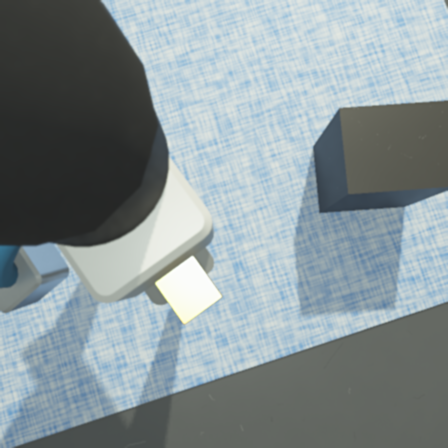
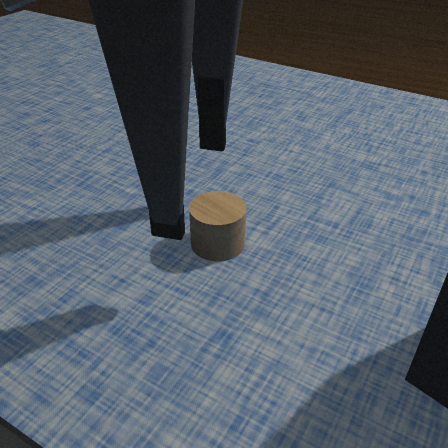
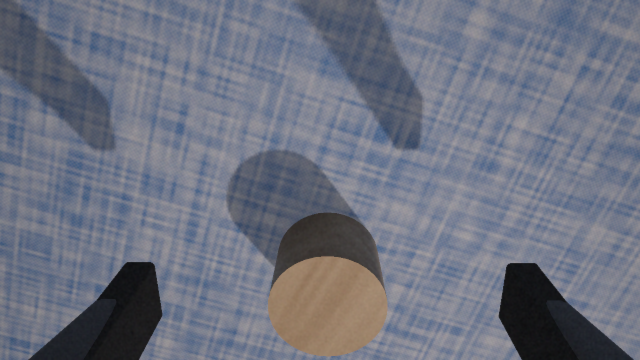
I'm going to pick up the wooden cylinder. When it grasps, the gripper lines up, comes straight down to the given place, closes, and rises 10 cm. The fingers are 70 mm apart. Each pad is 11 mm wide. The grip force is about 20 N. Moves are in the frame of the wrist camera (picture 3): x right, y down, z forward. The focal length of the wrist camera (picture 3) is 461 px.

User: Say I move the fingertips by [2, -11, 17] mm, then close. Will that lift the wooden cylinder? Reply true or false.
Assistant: false

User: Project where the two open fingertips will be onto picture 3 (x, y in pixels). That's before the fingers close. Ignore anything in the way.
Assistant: [189, 227] and [480, 227]

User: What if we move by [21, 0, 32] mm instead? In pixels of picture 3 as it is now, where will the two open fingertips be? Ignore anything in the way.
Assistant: [275, 262] and [531, 263]

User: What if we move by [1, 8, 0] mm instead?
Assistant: [166, 325] and [508, 327]

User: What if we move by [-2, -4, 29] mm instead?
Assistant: [189, 249] and [450, 250]

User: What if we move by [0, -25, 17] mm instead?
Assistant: [183, 171] and [473, 170]
